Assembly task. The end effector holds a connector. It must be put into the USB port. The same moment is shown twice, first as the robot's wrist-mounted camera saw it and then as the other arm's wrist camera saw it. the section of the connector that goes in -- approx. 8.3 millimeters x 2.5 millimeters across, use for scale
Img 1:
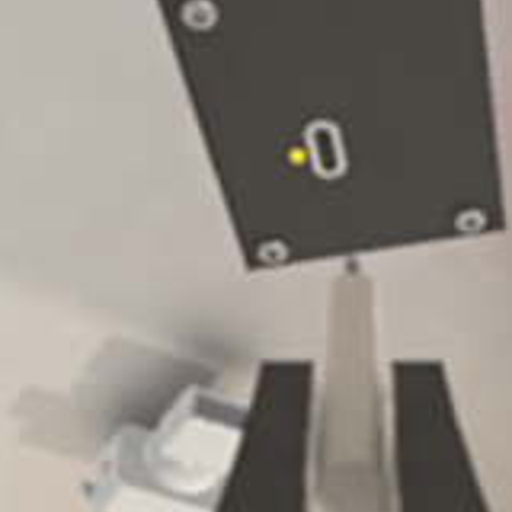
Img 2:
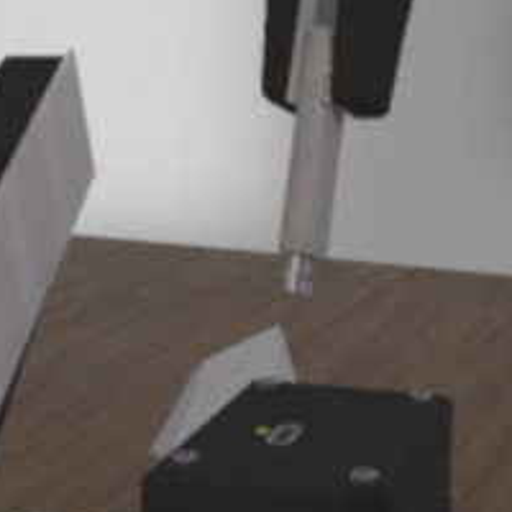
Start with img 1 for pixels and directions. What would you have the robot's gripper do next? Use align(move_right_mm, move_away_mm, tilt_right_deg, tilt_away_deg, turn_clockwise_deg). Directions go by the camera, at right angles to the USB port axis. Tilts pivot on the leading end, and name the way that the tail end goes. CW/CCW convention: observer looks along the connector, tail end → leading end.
align(-2.5, -1.4, 2, 19, -8)

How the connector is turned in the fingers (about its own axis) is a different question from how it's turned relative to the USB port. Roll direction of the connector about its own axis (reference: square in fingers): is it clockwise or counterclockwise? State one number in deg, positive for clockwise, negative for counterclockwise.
-2

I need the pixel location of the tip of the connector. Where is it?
[351, 283]

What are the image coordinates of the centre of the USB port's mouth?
[325, 149]

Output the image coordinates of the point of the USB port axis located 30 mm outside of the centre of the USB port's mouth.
[333, 297]

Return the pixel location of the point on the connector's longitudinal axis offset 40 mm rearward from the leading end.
[351, 451]

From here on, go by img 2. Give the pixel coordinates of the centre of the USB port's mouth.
[284, 434]

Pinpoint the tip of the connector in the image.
[297, 295]

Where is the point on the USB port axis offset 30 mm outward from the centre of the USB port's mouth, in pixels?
[288, 272]

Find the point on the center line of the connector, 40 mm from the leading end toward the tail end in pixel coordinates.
[325, 79]

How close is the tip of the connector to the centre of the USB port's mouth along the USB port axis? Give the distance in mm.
26.4 mm

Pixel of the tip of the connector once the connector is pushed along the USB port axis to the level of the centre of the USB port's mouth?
[293, 438]

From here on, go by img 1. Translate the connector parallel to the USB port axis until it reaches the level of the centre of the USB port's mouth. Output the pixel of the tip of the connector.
[343, 156]
